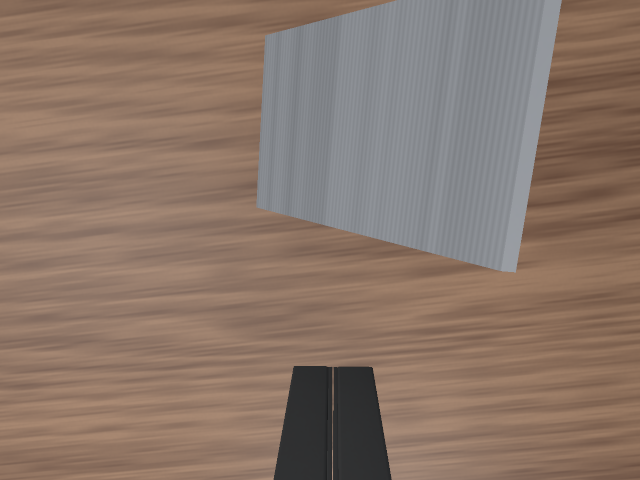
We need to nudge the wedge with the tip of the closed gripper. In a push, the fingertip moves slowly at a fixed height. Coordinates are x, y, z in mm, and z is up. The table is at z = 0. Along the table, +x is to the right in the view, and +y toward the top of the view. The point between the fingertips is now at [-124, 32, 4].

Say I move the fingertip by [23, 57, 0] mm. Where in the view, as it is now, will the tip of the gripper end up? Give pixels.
[434, 152]

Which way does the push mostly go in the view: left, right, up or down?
up

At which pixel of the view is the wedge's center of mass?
[389, 130]

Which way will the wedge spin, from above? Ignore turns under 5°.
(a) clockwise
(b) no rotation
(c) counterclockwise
c

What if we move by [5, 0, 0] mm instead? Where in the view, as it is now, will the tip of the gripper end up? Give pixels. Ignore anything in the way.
[351, 380]

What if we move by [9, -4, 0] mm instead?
[367, 395]
